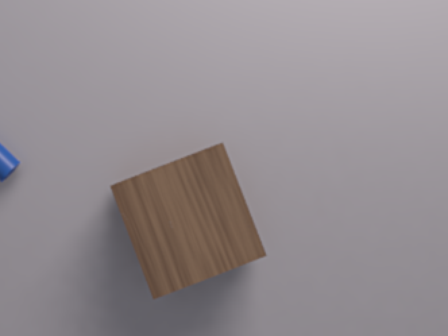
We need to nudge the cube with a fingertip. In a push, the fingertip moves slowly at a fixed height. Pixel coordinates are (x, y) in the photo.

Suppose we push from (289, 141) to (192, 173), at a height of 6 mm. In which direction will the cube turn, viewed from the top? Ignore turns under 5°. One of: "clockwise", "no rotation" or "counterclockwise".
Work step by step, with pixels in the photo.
In the photo, it goes mostly left.
The center of mass is at (187, 217).
The push's line passes above the center of mass.
Pushing left, above the center of mass, turns it counterclockwise.
Answer: counterclockwise
